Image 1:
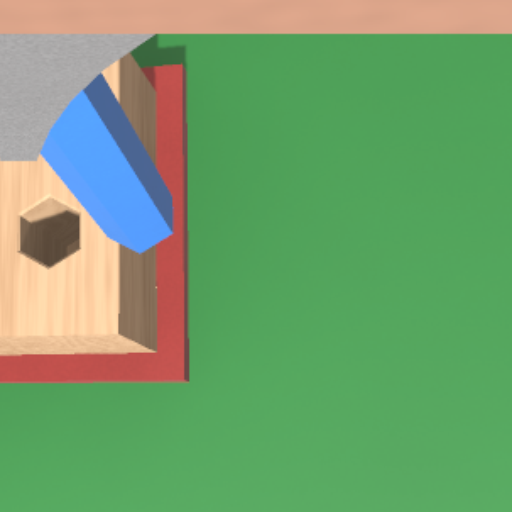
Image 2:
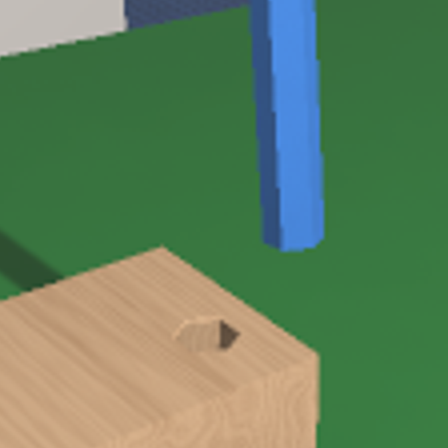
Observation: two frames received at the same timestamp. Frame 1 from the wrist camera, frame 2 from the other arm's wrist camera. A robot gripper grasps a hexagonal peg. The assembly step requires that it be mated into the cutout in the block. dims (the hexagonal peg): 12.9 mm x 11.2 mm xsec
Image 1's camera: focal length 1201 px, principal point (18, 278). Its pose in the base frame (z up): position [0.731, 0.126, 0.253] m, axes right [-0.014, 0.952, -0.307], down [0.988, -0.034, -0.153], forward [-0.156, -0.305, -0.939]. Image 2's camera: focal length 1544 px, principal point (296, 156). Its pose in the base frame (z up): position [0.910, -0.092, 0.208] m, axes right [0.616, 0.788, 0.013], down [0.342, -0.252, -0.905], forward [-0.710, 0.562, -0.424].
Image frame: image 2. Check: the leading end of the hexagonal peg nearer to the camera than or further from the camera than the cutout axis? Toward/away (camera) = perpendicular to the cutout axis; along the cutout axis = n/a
further
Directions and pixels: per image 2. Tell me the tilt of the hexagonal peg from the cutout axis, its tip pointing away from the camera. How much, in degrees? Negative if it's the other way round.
-5
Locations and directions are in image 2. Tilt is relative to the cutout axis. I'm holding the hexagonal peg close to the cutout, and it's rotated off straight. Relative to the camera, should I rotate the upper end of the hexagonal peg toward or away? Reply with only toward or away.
toward
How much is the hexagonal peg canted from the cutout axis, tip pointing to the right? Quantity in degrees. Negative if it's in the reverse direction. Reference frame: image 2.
3
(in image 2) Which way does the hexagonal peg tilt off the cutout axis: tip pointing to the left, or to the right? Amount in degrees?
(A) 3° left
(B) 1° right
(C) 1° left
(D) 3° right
D
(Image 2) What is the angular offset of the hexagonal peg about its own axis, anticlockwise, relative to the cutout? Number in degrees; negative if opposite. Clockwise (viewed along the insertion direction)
1
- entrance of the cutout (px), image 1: (49, 231)
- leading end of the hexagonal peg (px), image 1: (140, 217)
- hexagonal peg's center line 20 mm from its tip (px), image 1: (113, 178)
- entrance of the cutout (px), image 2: (207, 334)
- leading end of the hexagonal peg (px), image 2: (293, 239)
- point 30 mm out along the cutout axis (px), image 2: (205, 203)
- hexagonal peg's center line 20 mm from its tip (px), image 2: (289, 148)
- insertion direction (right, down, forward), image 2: [-0.01, 0.91, 0.42]
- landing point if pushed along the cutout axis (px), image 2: (292, 306)
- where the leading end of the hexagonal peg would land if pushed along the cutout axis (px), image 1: (158, 235)
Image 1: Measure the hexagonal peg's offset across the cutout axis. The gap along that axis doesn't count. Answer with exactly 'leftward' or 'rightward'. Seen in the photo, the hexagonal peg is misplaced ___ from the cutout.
rightward
